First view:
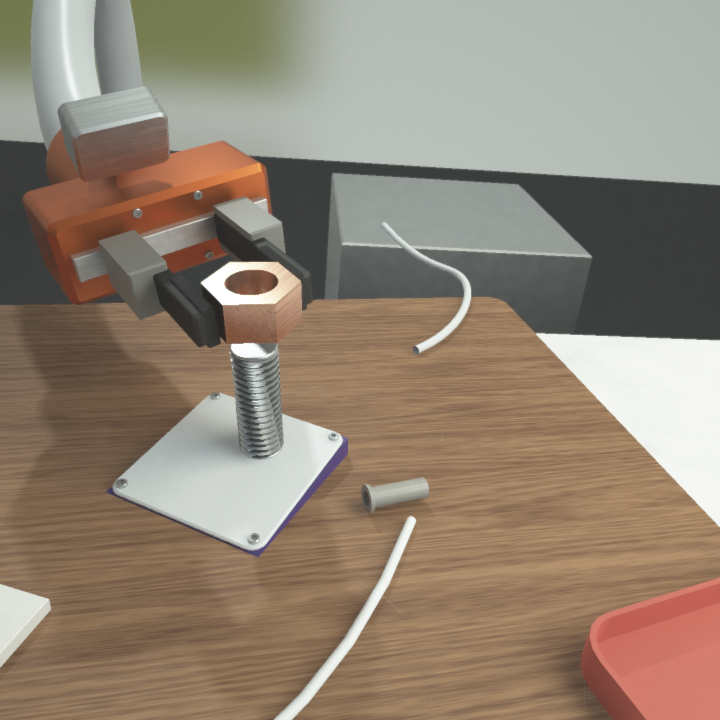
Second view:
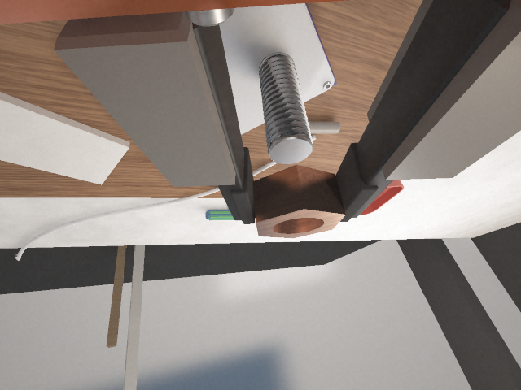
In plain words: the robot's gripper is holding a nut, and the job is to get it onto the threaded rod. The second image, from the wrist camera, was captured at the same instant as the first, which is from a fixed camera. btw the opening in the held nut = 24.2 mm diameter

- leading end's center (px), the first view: (254, 320)
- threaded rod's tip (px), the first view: (253, 345)
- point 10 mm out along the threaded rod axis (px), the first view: (252, 327)
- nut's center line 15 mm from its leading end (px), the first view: (252, 292)
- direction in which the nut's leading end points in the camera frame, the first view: [-0.02, 0.82, 0.58]
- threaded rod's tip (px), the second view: (290, 152)
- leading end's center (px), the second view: (291, 188)
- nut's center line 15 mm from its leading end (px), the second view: (296, 215)
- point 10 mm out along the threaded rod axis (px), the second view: (293, 169)
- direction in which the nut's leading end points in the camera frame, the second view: [-0.08, -0.90, 0.43]
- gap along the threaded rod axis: 17.6 mm
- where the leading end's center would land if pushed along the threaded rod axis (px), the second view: (287, 159)
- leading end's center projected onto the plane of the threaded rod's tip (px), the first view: (256, 352)

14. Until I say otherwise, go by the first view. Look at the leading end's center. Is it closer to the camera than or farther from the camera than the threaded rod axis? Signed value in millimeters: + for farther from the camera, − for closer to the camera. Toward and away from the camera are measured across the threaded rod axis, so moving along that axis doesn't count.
-5.9

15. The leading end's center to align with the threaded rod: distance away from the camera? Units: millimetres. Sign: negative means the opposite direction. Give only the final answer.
5.9
